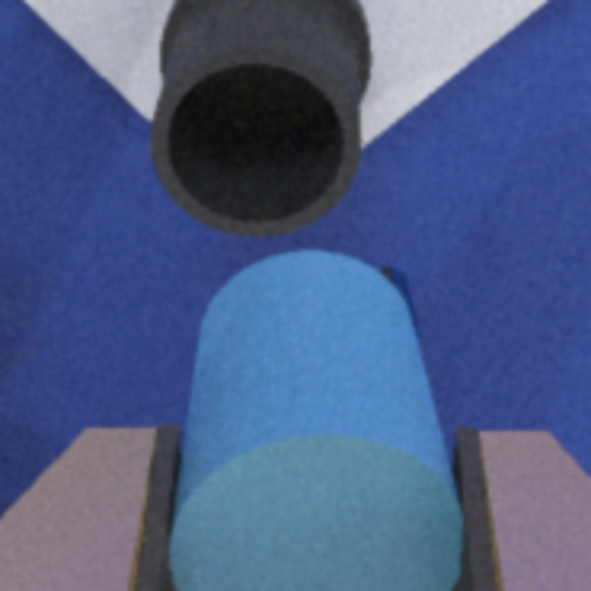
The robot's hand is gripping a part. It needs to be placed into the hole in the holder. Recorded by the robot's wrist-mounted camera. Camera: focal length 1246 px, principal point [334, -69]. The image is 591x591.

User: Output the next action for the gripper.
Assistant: Tilt the part's rear end 3° left and 3° towards the camera, pivoting on its leading end. Move the part 7 mm left and 1 mm away from the camera. Then push it straight in.
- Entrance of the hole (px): [255, 144]
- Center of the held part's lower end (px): [306, 340]
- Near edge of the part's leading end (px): [314, 251]
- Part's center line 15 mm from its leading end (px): [314, 466]
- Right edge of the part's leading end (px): [412, 343]
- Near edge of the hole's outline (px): [260, 63]
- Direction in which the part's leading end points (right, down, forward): [-0.06, -0.36, 0.93]
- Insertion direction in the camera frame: [0.00, -0.31, 0.95]
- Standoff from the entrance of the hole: 38 mm
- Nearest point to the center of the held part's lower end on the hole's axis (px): [232, 343]
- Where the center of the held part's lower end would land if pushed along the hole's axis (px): [312, 142]
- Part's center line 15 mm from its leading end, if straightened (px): [303, 459]
